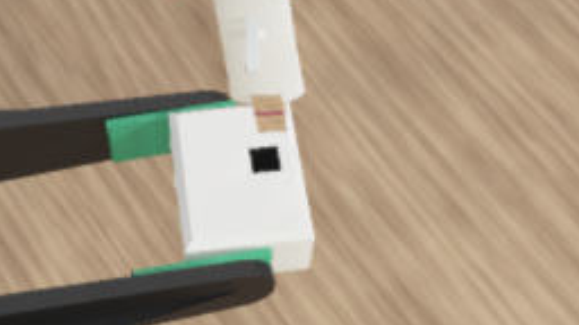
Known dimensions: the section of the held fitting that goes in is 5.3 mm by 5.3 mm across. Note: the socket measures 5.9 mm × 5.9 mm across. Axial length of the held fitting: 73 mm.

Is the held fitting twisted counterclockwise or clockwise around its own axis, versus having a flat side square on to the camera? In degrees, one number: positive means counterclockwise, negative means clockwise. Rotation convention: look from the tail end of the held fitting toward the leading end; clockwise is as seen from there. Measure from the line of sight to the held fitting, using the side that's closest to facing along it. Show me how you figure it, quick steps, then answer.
Across its leading end, its midline runs from [258, 121] to [286, 119]
Square to the camera, that would run from [258, 122] to [286, 117]
So it's rolled about 8° clockwise
Answer: -8
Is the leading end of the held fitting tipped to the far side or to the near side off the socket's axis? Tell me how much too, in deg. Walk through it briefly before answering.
If it were straight, the held fitting would be seen about 33° from end-on
It's seen about 30° from end-on
Its tail end leans 33 - 30 = 3° to the near side, so its leading end points to the far side
Answer: 3° to the far side
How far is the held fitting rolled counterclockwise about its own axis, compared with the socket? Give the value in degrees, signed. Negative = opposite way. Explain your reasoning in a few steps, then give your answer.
Across its leading end, its midline runs from [258, 121] to [286, 119]
Matched to the socket, that would run from [258, 122] to [286, 117]
So it's rolled about 8° clockwise
Answer: -8
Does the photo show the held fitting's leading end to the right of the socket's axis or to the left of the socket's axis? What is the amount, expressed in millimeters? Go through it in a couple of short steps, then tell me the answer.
Leading end at [272, 120], socket at [265, 159]
Gap along the axis ≈ 20.2 mm
Pushed straight in, it lands at [267, 174]
Its miss has a component of 3.7 px right
Scale that way ≈ 4.93 px/mm
Offset = 3.7 / 4.93 = 0.8 mm
Answer: 0.8 mm right
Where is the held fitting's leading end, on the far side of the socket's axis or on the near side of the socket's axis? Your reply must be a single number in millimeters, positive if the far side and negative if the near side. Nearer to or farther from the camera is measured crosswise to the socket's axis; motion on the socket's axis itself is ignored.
-3.5
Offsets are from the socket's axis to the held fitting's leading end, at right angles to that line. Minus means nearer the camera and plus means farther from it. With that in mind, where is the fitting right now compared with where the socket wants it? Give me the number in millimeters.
-3.5 mm
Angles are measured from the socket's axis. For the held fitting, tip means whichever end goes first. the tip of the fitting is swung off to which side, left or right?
right
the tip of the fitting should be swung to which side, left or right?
left
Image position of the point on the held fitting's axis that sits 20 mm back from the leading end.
[261, 61]
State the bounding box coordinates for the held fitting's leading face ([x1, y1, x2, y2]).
[257, 107, 286, 133]
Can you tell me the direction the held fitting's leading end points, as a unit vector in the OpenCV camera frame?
[0.14, 0.42, 0.90]
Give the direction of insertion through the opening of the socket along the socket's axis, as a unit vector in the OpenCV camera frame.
[0.00, 0.48, 0.88]
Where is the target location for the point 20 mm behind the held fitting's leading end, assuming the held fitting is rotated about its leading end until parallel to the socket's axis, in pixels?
[277, 55]
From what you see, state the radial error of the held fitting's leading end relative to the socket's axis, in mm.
3.6
